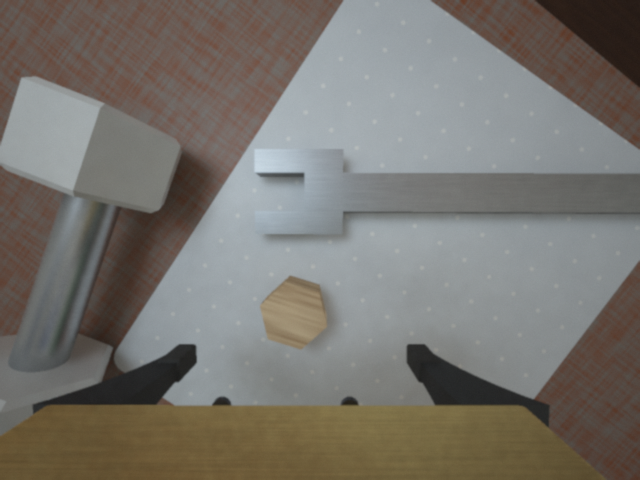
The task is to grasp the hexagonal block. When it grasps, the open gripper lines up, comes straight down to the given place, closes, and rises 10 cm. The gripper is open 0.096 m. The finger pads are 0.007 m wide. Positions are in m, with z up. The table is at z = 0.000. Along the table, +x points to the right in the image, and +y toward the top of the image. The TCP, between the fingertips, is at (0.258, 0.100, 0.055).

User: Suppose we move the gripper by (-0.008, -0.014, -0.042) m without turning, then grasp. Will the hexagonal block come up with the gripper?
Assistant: No.

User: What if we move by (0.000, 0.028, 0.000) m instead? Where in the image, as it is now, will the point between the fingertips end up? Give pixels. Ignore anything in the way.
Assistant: (300, 293)

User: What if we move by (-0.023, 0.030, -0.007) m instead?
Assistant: (255, 286)

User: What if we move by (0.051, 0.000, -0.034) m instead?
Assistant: (392, 325)

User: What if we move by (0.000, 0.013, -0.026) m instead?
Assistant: (305, 308)

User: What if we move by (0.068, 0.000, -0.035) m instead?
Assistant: (419, 324)
